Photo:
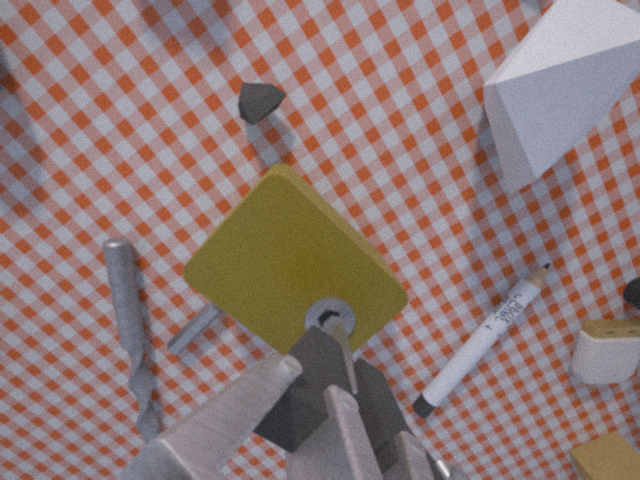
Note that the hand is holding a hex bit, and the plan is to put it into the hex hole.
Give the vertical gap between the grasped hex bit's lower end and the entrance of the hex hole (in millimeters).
1.8
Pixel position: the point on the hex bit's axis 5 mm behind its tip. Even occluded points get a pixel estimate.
[336, 333]
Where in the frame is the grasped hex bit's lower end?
[334, 324]
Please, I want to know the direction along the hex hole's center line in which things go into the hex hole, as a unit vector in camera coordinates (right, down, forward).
[-0.07, -0.32, 0.95]
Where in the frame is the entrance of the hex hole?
[330, 321]
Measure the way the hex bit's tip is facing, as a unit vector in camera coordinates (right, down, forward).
[-0.06, -0.38, 0.92]
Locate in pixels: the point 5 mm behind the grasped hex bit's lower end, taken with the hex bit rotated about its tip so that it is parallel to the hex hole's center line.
[336, 332]
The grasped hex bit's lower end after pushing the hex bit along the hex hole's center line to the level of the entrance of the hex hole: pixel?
[334, 321]
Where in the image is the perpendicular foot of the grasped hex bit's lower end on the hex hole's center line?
[330, 324]
